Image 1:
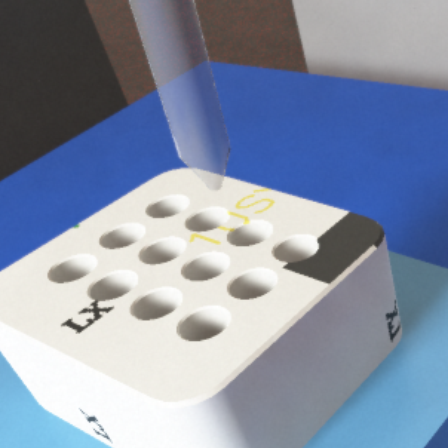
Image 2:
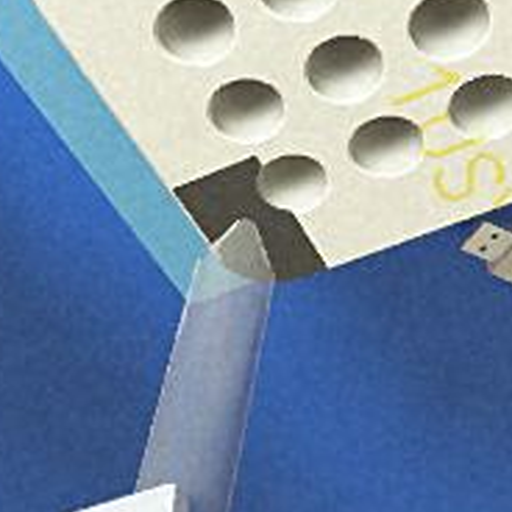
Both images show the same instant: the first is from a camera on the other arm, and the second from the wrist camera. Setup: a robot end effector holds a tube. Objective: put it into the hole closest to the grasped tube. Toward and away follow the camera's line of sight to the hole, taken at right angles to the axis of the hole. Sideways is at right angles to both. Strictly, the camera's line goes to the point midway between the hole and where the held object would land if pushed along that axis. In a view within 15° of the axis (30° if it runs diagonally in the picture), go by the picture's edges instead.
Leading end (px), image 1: (215, 187)
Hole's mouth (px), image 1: (252, 283)
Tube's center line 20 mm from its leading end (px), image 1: (187, 90)
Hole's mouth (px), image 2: (246, 111)
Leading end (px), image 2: (245, 225)
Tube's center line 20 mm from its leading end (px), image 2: (216, 352)
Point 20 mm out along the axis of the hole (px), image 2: (248, 208)
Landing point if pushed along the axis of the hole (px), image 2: (244, 108)
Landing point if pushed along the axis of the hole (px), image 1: (250, 285)

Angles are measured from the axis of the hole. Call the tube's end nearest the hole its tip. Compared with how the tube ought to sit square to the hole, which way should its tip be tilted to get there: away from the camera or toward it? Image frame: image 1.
Toward it

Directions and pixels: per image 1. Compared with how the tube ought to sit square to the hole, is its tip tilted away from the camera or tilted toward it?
Away from the camera

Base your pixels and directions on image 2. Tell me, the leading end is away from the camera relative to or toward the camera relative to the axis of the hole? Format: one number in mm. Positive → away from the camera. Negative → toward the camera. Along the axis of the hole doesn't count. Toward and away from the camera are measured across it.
-0.5
